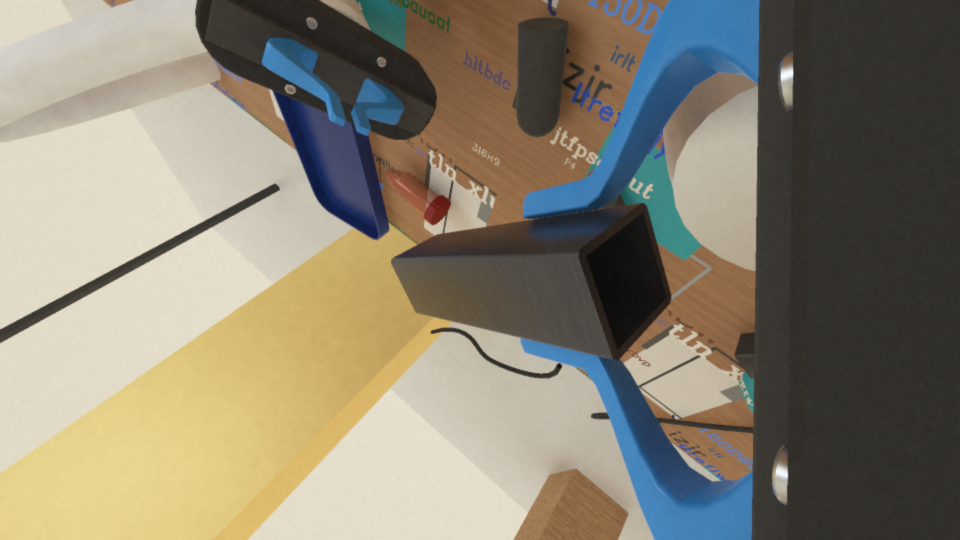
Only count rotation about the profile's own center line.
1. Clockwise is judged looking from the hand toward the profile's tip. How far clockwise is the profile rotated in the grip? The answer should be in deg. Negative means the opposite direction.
-29
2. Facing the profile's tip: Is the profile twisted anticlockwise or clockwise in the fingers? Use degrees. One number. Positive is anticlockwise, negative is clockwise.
-29
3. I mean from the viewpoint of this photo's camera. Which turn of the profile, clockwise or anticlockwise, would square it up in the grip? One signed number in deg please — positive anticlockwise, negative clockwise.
-29
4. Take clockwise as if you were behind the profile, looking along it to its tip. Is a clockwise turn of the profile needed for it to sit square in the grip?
yes
